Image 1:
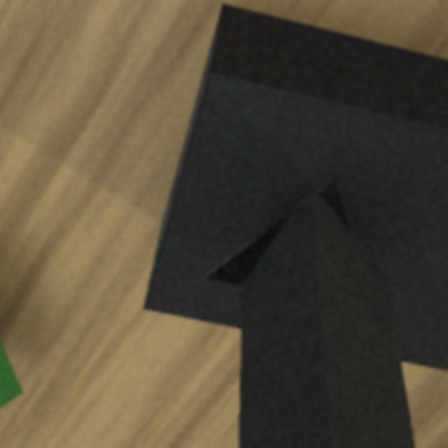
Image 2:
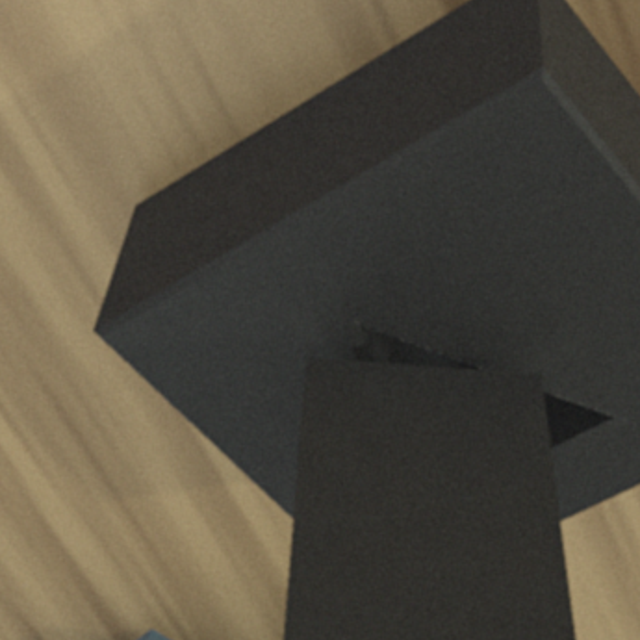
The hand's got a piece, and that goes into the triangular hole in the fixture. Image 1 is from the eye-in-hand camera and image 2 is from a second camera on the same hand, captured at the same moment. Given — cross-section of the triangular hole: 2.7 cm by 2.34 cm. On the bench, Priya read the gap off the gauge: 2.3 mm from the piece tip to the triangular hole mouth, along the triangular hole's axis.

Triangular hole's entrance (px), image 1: (301, 265)
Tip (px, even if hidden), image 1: (313, 245)
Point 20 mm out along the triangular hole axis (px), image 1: (299, 375)
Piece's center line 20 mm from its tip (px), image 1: (321, 358)
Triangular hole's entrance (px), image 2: (456, 433)
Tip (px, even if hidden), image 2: (417, 409)
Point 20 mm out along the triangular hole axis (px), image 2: (454, 609)
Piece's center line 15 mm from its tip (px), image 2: (419, 535)
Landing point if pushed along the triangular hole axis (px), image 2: (417, 392)
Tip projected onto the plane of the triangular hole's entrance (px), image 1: (313, 234)
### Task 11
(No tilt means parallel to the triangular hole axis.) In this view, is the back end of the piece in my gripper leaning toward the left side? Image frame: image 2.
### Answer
No
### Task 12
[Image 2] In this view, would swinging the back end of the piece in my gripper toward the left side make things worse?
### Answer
No
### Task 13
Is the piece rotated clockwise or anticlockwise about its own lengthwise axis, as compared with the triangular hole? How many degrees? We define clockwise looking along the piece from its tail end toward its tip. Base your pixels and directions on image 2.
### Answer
17.9° anticlockwise
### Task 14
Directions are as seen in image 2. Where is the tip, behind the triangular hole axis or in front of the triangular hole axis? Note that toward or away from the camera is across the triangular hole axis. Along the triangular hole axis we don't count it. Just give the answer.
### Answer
In front
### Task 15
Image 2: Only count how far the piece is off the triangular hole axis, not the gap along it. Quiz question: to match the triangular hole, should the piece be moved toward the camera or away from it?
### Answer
Away from it
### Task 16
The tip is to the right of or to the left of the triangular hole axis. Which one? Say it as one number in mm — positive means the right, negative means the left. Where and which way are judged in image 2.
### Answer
-3.9
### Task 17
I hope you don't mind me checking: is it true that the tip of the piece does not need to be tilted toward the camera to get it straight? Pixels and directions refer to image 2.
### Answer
No
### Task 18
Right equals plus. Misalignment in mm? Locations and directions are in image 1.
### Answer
1.7 mm
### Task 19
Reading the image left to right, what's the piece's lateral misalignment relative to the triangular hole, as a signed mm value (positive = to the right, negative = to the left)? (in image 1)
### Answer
+1.7 mm
